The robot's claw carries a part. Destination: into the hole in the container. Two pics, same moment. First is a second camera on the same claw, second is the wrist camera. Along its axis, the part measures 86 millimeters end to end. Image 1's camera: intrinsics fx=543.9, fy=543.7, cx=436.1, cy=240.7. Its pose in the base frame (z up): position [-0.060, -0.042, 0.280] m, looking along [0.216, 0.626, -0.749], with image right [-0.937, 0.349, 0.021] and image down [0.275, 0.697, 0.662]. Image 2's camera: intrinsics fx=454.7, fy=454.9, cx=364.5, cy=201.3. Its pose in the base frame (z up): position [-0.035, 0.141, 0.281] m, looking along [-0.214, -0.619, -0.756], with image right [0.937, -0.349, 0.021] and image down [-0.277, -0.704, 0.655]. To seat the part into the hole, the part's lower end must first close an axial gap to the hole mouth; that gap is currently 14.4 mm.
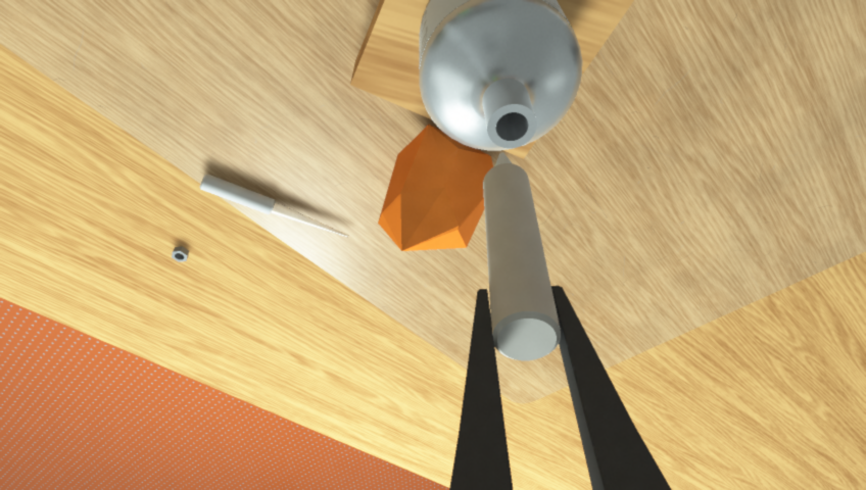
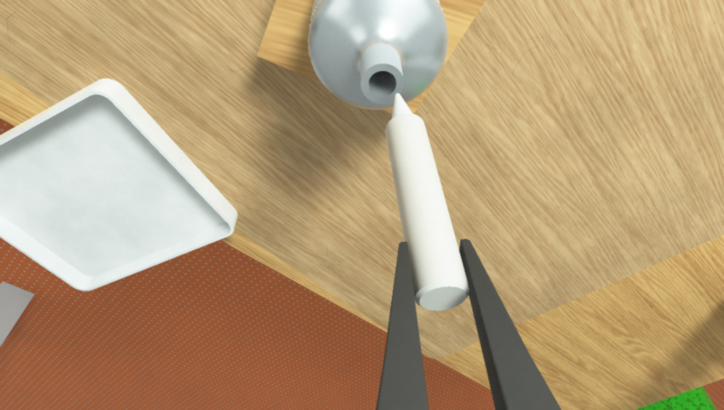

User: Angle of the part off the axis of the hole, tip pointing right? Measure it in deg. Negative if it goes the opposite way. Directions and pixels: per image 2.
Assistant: -2
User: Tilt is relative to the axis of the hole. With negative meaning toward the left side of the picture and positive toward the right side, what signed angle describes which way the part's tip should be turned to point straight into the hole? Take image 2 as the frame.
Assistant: +2°
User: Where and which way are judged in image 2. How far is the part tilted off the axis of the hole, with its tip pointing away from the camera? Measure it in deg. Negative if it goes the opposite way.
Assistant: -8
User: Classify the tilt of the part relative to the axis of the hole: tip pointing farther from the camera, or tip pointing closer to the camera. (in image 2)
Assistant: Closer
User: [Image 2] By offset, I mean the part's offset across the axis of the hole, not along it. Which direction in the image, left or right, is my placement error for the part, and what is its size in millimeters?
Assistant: Right, 5.2 mm
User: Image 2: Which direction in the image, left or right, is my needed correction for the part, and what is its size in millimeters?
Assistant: Left, 5.2 mm
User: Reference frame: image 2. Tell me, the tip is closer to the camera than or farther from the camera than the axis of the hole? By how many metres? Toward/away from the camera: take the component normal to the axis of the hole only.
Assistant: Closer, 0.0016 m
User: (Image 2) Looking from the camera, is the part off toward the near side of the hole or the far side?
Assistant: Near side
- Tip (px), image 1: (502, 155)
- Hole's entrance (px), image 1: (512, 126)
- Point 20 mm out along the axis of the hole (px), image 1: (519, 158)
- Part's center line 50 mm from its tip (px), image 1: (513, 239)
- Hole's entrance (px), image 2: (382, 84)
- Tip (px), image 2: (397, 95)
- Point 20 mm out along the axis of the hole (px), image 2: (385, 108)
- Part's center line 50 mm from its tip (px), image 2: (419, 192)
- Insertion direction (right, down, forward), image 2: [-0.02, -0.65, 0.76]
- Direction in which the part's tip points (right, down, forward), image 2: [-0.08, -0.74, 0.67]
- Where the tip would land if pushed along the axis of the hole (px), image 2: (394, 78)
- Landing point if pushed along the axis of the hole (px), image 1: (497, 133)
